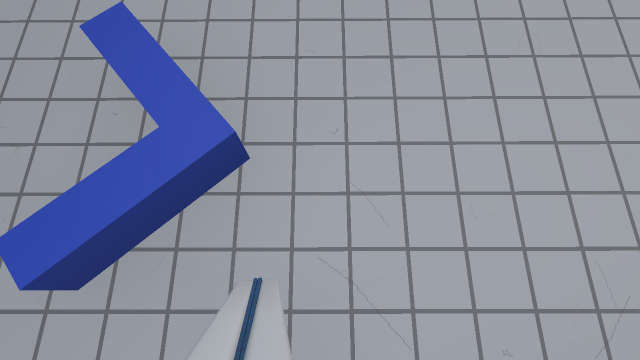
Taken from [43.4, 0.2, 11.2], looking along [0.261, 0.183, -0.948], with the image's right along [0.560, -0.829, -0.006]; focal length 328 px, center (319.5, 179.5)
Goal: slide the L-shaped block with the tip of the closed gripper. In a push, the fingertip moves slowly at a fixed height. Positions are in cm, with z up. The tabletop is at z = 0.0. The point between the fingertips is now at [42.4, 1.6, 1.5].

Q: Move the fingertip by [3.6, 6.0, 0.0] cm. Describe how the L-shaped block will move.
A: It slides, and turns counterclockwise by about 30° (seen from above).
